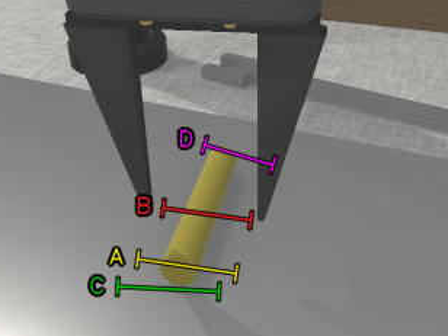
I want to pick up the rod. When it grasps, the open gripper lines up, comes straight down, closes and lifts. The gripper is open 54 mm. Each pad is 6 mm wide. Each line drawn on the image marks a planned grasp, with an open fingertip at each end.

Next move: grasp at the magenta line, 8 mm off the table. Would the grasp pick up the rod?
No
